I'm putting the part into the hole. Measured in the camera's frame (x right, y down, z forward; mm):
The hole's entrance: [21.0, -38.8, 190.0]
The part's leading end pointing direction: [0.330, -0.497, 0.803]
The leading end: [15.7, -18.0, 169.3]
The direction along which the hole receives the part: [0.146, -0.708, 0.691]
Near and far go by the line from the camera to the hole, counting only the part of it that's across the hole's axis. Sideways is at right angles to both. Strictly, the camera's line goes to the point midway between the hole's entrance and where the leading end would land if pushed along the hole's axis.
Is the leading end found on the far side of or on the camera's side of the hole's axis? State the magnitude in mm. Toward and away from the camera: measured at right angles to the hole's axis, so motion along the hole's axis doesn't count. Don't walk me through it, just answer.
0.2 mm to the camera's side
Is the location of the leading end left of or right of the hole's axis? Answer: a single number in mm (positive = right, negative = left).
-1.0
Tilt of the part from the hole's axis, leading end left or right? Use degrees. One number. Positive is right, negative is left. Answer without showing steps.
11
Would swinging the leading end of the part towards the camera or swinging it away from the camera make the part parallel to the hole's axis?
towards
